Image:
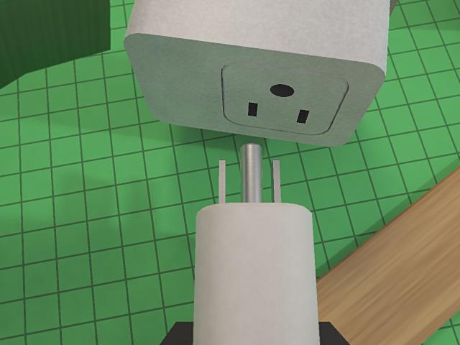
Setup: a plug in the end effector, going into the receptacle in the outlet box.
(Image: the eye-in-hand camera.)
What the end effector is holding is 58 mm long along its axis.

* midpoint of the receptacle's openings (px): (279, 103)
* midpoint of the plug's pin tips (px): (249, 155)
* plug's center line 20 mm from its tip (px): (251, 241)
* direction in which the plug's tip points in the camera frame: [0.00, -0.95, 0.31]
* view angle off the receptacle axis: 61°
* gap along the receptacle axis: 14.5 mm
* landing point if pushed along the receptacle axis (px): (258, 100)
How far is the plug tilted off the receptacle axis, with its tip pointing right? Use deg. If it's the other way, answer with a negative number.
-9
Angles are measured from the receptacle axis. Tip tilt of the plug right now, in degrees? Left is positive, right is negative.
+9°
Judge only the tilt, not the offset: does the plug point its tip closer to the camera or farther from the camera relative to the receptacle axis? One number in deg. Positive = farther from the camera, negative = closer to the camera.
-1
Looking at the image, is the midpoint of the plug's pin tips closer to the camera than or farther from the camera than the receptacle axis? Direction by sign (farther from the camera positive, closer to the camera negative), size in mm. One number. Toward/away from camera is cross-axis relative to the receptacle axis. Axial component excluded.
+0.2
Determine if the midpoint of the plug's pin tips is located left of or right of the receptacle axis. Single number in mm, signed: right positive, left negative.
-5.1
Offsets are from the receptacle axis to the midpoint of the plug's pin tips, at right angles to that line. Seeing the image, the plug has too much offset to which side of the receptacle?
The left
